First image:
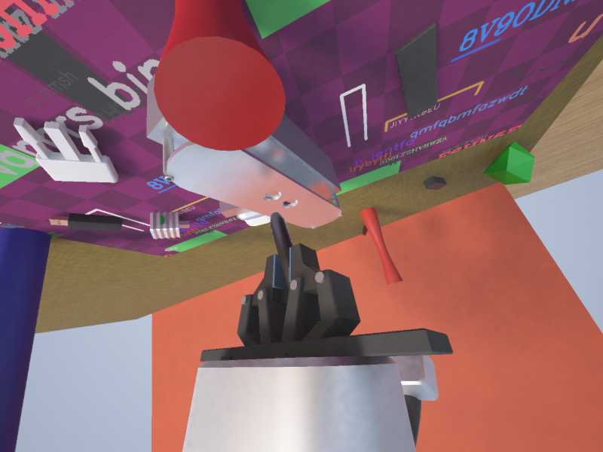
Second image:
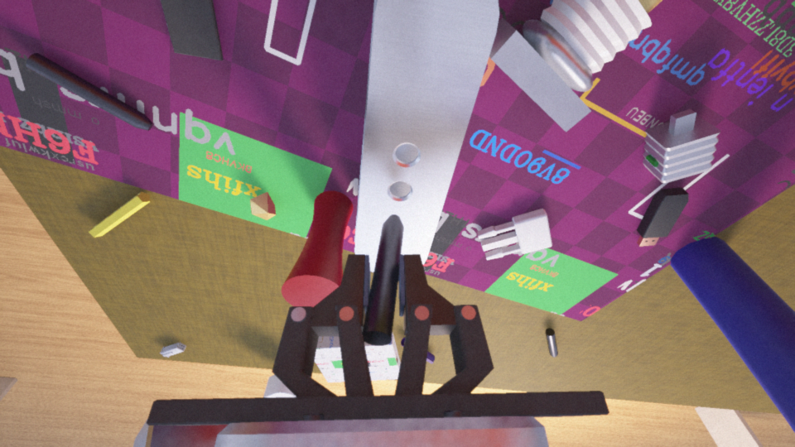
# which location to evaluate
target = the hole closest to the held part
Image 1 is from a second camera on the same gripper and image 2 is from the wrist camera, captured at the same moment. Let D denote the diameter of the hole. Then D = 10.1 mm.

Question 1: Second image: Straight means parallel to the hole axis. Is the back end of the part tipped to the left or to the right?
left

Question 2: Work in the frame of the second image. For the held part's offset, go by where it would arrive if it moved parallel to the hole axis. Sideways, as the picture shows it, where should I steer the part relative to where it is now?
Further right

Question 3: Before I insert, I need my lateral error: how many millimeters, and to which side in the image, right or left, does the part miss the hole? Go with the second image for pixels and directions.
2.4 mm, left

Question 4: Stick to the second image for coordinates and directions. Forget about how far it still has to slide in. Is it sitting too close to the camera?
No

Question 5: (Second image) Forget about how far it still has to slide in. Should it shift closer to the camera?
Yes
